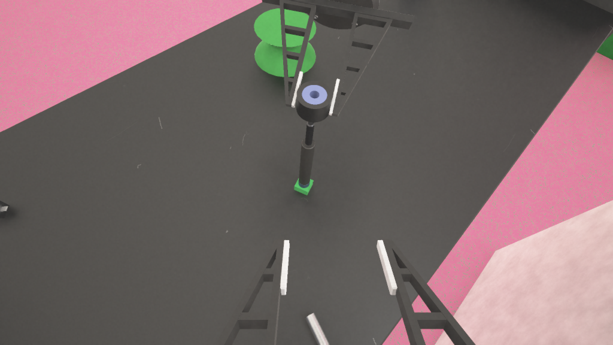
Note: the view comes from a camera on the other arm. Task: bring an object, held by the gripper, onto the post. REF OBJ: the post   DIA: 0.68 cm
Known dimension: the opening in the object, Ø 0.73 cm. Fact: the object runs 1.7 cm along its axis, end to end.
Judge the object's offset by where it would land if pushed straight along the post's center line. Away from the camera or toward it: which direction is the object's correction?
Away from the camera.
